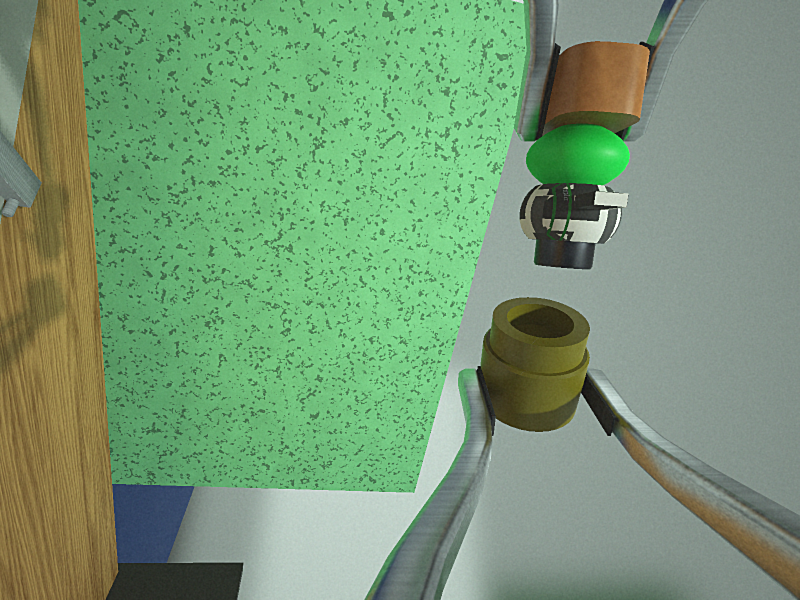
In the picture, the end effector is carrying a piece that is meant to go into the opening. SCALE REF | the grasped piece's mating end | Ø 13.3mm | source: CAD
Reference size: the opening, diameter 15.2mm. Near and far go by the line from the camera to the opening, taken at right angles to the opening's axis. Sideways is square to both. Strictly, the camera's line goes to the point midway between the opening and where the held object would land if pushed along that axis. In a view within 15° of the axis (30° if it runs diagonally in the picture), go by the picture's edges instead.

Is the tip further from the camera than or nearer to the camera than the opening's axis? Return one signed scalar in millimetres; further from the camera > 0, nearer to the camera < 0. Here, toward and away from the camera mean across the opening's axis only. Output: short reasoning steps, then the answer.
Tip at (562, 266), opening at (540, 319)
Gap along the axis ≈ 9.8 mm
Pushed straight in, it lands at (554, 302)
Its miss has a component of 19.9 px further from the camera
Scale that way ≈ 2.0 px/mm
Offset = 19.9 / 2.0 = 10.0 mm
=> 10.0

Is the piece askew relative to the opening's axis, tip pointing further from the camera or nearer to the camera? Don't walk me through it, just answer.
nearer

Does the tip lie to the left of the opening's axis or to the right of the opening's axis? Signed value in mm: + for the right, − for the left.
2.6

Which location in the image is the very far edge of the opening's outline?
(543, 304)

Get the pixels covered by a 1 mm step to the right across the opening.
4.5

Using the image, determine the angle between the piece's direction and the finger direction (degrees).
32

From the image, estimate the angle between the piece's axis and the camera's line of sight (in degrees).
88

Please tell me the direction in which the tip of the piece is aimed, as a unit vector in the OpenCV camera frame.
[-0.07, 0.99, 0.15]

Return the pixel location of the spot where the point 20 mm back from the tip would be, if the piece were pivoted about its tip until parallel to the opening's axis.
(579, 183)
